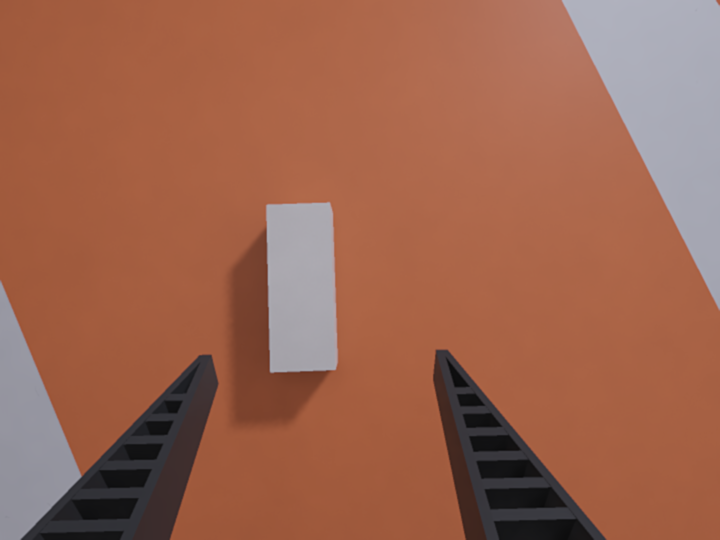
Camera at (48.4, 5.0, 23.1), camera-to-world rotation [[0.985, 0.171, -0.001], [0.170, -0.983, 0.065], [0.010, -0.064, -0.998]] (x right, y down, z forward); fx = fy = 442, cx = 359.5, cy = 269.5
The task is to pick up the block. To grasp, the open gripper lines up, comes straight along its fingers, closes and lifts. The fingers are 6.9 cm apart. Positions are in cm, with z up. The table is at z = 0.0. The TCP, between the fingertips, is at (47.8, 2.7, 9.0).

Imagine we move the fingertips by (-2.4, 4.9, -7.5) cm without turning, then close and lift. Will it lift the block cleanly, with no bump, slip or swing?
Yes
